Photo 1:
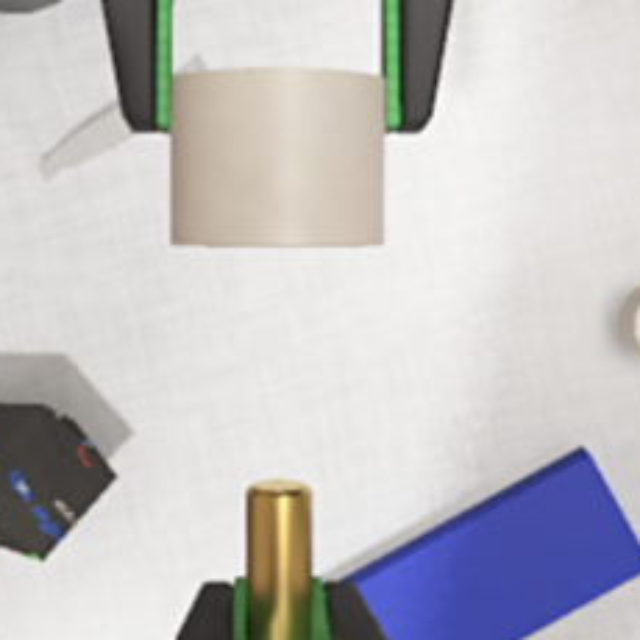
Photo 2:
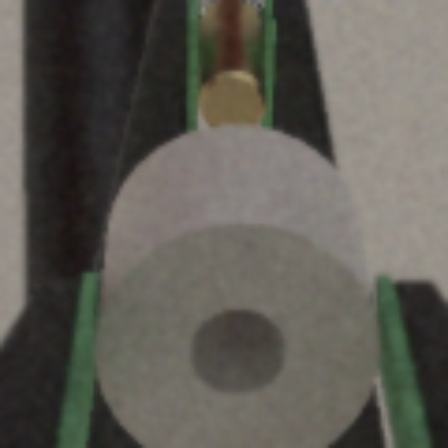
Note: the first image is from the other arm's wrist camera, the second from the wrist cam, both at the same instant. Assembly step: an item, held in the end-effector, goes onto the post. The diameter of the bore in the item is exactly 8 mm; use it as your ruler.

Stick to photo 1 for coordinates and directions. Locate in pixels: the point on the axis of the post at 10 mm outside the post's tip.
x=279, y=393
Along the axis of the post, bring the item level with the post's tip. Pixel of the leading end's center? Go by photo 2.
x=230, y=116
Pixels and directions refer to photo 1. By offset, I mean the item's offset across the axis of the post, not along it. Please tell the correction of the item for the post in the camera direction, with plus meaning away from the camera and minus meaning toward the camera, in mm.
+1 mm
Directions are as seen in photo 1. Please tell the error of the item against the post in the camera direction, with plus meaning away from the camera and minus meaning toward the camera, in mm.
-1 mm
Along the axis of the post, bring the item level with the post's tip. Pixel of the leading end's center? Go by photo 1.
x=277, y=487
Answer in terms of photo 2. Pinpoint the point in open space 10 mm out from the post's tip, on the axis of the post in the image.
x=234, y=147
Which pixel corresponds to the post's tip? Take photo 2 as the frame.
x=232, y=104
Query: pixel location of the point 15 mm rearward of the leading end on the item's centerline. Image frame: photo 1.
x=277, y=109
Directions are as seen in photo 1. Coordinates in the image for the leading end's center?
x=277, y=245
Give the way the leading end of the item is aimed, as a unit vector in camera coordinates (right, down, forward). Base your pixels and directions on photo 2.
[-0.03, -0.25, 0.97]
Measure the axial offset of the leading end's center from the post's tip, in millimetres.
26 mm
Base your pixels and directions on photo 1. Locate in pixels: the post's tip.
x=279, y=484
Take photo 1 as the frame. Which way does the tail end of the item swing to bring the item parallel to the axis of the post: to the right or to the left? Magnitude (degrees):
0°
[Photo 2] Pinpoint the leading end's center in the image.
x=234, y=240
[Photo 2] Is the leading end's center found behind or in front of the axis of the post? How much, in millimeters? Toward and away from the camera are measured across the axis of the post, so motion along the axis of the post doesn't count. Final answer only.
behind, 1 mm
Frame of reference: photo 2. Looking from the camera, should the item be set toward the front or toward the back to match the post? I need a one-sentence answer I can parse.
It should be set toward the front.
